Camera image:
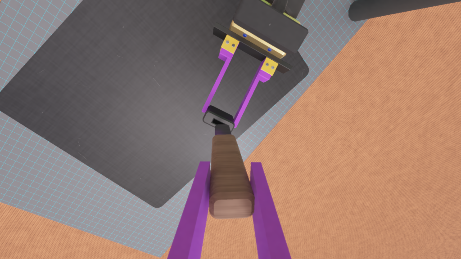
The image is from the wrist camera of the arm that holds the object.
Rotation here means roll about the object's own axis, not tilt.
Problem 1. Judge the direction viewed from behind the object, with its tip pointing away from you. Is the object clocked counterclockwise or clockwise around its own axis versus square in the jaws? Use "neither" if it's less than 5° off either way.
neither
